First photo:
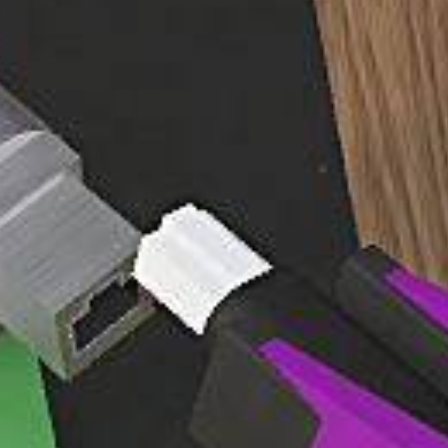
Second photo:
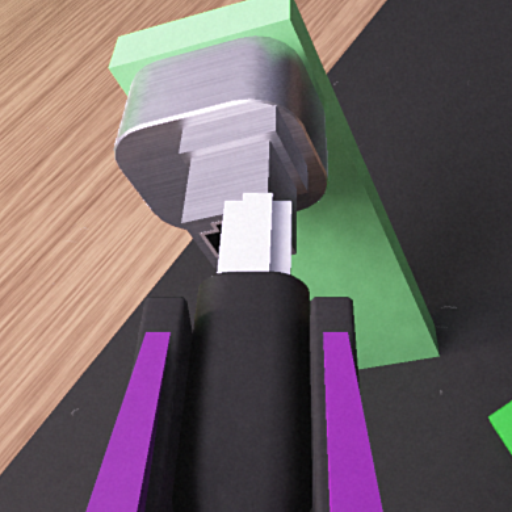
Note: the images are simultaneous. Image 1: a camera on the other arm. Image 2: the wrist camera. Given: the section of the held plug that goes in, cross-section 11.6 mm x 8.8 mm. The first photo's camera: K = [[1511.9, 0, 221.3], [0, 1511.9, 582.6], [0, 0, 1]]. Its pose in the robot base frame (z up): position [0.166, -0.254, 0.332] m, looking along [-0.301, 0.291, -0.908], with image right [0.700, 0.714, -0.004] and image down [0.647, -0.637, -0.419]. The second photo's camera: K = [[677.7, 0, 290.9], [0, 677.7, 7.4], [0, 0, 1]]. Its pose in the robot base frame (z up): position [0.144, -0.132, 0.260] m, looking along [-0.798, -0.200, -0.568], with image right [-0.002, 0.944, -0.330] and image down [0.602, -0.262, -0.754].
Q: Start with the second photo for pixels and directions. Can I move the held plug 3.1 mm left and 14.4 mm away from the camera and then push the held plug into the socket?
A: No. Twist the held plug 19° counterclockwise, as seen from its tail end. Then make that move, and slide it straight in.

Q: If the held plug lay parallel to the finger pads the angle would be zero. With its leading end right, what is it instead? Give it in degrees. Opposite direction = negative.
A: 1
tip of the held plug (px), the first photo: (167, 241)
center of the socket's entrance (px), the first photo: (106, 313)
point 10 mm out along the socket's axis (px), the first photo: (155, 355)
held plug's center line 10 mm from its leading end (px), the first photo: (218, 286)
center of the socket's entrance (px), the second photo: (240, 238)
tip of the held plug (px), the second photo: (258, 211)
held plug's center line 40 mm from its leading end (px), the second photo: (244, 469)
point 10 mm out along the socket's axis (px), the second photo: (237, 286)
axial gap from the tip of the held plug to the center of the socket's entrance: 4.0 mm
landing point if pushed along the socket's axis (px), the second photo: (259, 193)
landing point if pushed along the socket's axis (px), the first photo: (147, 224)

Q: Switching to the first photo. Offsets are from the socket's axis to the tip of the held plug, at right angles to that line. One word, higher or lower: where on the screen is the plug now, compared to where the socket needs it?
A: higher

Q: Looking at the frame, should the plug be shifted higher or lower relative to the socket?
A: Lower
